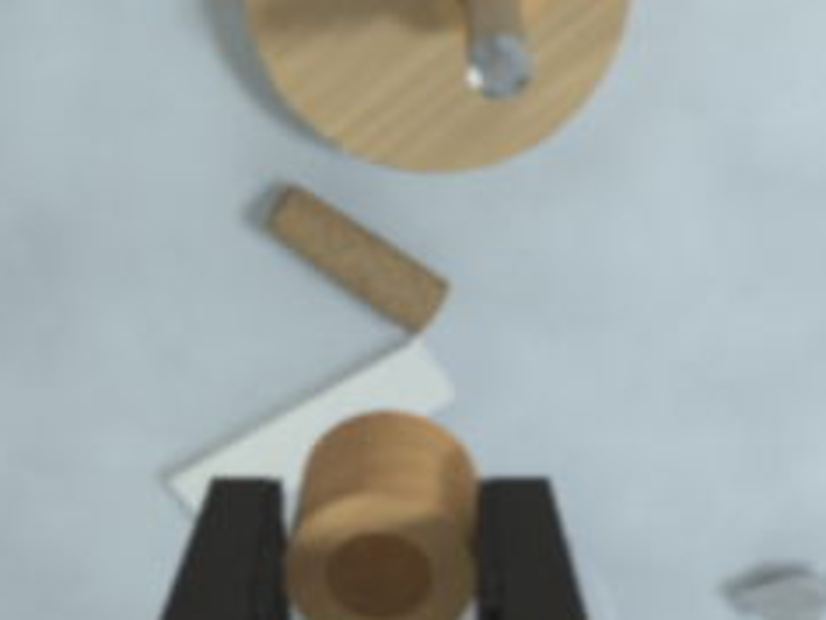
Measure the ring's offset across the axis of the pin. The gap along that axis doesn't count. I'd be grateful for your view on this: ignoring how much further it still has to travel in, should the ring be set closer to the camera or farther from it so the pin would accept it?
closer
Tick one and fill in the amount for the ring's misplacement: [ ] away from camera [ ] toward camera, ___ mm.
Away from camera, 19.0 mm
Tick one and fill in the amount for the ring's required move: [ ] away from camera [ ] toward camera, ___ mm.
Toward camera, 19.0 mm
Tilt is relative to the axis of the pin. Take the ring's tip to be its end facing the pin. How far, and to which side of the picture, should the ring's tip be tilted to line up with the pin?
3° to the left
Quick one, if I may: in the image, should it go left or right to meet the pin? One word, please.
right
